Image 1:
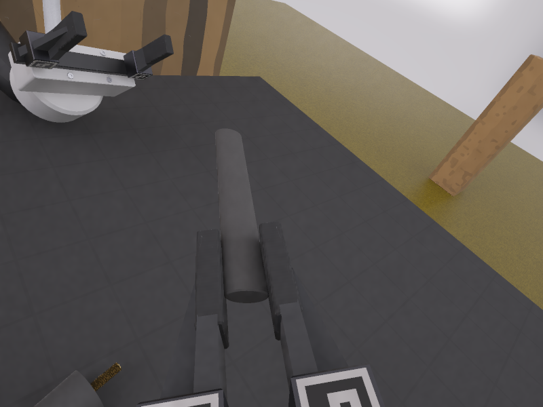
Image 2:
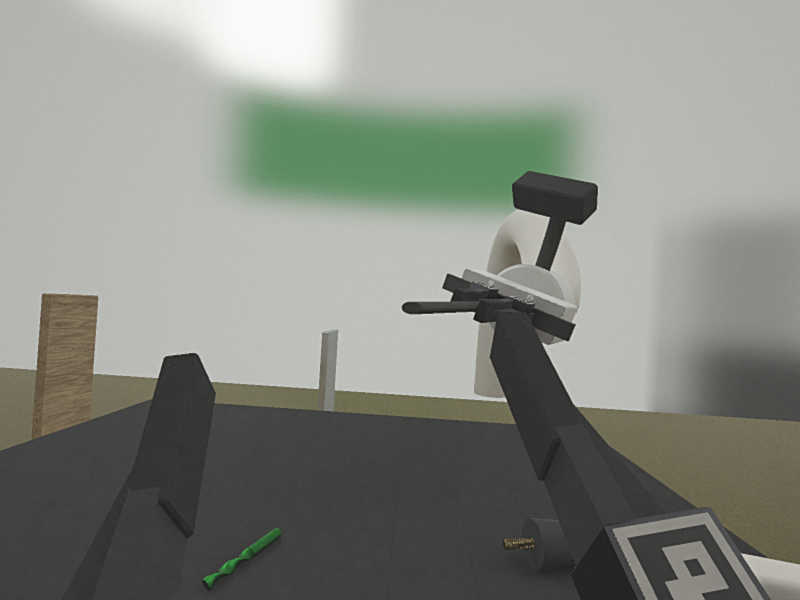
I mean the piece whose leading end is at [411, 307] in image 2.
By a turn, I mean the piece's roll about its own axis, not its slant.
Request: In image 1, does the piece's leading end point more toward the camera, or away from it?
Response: away
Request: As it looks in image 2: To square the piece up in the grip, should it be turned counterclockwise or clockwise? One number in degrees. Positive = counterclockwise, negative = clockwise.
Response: -19.0
